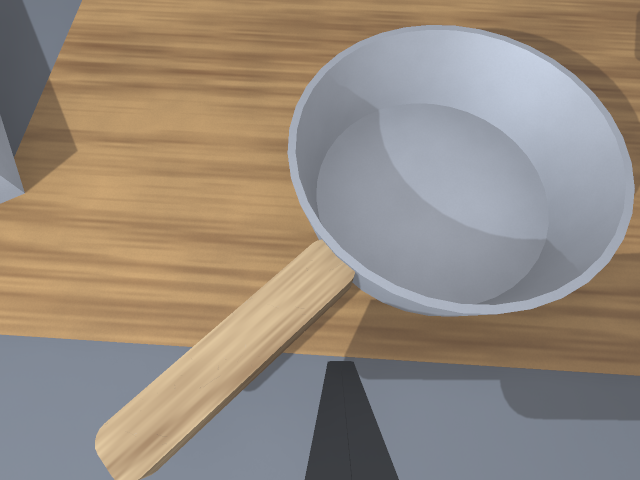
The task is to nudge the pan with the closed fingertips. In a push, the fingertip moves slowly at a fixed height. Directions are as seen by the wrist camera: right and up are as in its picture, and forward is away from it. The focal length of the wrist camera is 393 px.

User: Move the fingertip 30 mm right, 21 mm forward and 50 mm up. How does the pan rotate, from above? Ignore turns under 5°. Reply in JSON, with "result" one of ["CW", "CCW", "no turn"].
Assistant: {"result": "no turn"}
